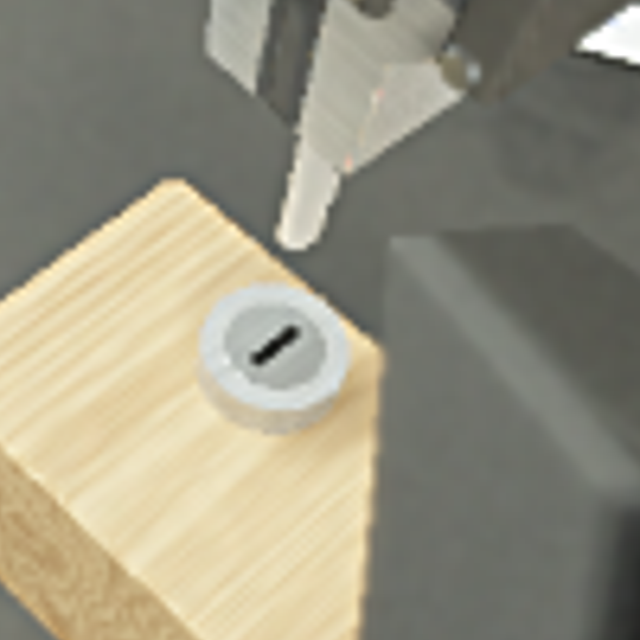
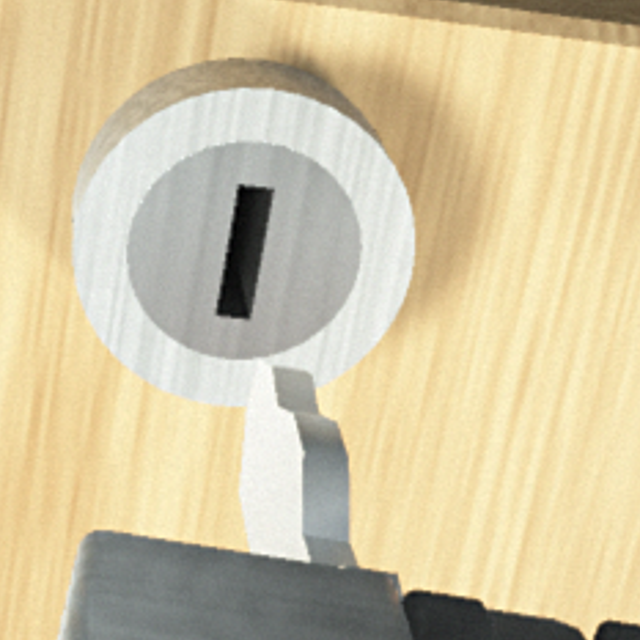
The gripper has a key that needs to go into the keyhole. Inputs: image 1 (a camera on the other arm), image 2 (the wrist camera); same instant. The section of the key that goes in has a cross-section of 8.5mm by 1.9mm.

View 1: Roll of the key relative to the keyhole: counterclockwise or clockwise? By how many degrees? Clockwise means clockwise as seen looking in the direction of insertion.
3 degrees clockwise
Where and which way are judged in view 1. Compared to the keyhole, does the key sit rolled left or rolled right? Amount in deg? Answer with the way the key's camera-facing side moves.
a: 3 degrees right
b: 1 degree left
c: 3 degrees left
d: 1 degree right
c
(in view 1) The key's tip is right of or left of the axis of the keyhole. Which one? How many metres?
0.0001 m right
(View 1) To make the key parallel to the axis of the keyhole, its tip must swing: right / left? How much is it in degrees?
0 degrees
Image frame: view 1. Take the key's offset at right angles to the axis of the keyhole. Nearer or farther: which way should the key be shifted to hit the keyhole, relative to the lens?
Nearer
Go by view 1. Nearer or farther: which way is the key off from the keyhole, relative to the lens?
Farther
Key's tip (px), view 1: (302, 240)
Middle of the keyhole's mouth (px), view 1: (275, 345)
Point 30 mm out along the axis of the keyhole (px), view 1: (307, 217)
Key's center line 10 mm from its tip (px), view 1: (314, 194)
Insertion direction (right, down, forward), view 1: [0.00, 0.58, 0.81]
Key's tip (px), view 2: (272, 387)
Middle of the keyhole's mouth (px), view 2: (244, 252)
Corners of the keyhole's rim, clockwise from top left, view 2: (237, 183), (274, 188), (250, 319), (214, 315)
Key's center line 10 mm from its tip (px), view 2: (299, 496)
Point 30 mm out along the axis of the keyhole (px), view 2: (311, 515)
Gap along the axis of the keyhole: 0.0219 m
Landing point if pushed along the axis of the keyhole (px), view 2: (231, 220)
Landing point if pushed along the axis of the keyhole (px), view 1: (279, 332)
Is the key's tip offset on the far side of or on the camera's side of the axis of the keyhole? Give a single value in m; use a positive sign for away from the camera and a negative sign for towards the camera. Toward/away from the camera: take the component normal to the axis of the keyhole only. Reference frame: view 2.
-0.0023
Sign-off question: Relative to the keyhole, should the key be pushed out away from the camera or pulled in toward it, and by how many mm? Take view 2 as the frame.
Out away from the camera, 2.3 mm
